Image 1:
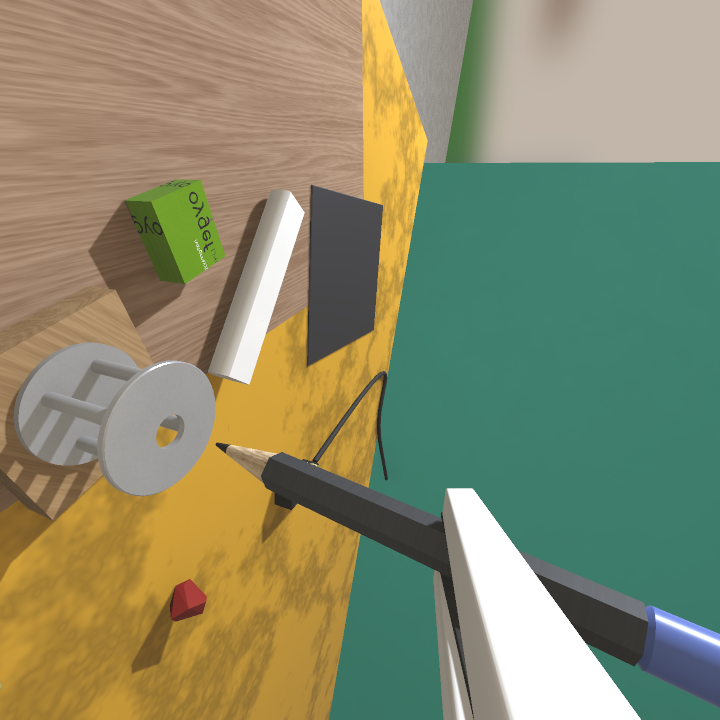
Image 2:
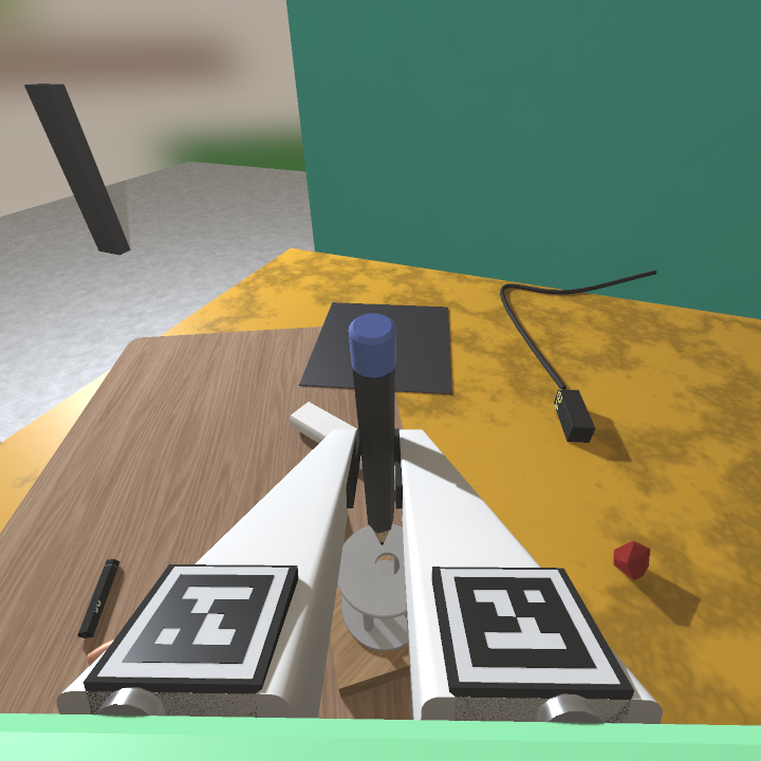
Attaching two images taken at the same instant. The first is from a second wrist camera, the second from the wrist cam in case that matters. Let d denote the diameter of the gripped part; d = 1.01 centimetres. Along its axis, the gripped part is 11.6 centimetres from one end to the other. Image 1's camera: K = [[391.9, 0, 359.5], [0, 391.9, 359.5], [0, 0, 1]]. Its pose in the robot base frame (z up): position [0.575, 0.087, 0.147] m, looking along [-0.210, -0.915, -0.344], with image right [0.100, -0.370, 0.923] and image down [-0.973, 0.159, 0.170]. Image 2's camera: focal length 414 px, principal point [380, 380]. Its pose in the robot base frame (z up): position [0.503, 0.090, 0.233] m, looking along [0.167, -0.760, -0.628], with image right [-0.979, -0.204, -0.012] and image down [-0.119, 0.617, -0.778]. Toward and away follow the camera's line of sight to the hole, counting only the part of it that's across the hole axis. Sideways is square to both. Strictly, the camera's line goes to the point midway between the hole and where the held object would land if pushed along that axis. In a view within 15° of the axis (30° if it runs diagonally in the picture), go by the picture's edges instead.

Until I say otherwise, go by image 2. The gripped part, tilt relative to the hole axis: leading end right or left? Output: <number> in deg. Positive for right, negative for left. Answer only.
0
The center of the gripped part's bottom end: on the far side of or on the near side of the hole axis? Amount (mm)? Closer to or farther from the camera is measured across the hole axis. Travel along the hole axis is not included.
2 mm to the near side
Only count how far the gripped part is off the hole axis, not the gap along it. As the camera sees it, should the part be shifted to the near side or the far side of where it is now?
the far side
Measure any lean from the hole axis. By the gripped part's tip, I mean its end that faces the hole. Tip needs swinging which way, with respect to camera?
Toward the camera.
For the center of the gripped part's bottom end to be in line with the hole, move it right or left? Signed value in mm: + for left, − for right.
-2
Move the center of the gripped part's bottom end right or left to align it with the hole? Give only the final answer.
right
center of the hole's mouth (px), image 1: [170, 431]
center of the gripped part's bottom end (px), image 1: [216, 444]
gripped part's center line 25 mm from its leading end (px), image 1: [281, 473]
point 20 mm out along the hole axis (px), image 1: [221, 447]
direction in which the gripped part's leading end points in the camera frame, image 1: [-0.86, -0.21, 0.46]
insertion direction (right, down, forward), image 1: [-0.92, -0.17, 0.34]
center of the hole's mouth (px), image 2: [387, 564]
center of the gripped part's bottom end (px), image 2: [382, 544]
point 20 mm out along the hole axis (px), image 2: [387, 540]
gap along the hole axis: 20 mm
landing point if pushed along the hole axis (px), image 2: [382, 567]
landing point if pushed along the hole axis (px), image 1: [165, 428]
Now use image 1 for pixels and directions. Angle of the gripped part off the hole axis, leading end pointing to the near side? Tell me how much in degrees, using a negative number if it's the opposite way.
-6
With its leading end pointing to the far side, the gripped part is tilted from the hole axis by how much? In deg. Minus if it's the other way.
6
